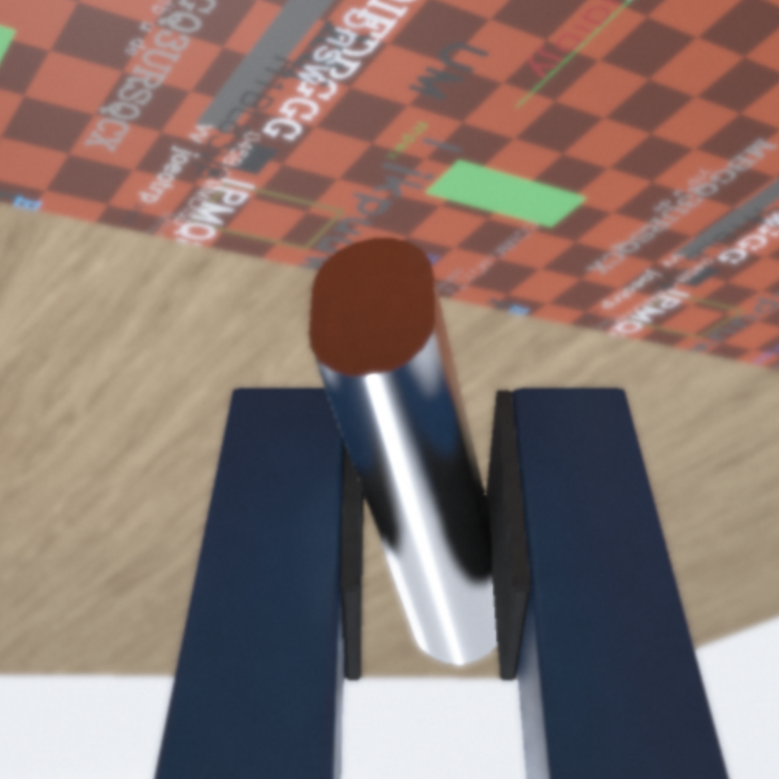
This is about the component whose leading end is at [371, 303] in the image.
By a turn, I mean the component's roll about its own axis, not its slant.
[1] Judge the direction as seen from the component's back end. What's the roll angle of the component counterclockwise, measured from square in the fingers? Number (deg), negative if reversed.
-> 0

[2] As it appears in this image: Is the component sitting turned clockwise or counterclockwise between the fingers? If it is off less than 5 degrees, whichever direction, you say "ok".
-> ok
